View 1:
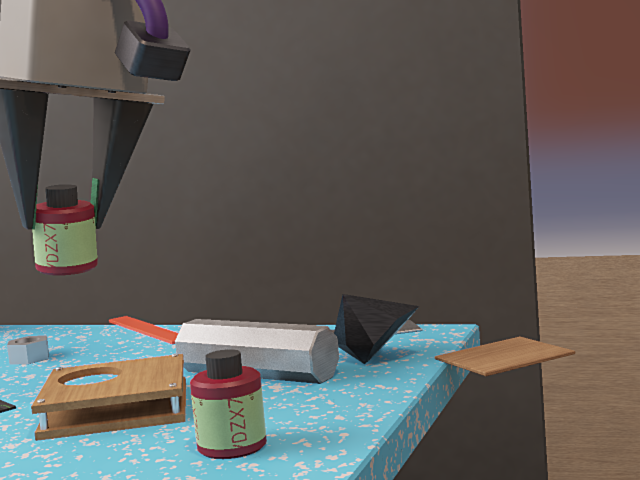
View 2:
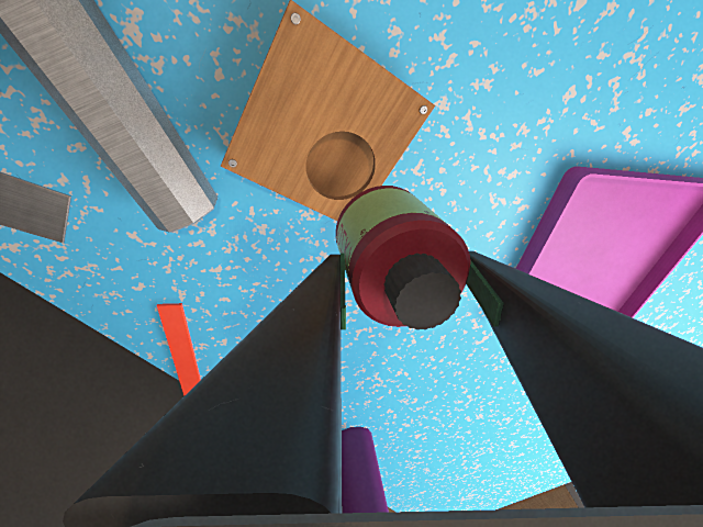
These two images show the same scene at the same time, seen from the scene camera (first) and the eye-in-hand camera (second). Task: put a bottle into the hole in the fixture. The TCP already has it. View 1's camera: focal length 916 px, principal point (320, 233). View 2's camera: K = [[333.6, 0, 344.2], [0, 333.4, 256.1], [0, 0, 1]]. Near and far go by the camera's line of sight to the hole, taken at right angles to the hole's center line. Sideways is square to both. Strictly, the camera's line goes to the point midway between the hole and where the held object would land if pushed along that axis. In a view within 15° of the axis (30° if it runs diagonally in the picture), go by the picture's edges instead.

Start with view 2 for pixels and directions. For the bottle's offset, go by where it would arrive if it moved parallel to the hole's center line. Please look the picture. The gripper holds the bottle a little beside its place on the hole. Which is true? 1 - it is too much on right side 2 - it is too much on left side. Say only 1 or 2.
1
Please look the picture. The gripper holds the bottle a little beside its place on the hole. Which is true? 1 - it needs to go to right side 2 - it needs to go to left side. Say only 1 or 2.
2
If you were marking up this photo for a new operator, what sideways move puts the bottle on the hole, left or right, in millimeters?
Left, 5.6 mm
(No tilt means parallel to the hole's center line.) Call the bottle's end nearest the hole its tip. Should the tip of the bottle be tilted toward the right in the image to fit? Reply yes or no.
yes
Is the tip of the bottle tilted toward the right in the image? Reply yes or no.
no
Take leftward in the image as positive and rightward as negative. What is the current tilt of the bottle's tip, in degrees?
3°
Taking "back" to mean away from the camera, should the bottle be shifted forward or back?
forward
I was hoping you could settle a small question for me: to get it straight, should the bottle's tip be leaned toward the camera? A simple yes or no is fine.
Yes
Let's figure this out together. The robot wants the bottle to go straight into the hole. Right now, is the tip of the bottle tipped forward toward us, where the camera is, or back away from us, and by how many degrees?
Back away from us, 7 degrees.
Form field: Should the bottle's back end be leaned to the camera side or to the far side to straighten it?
The back end should be leaned 7° to the far side.
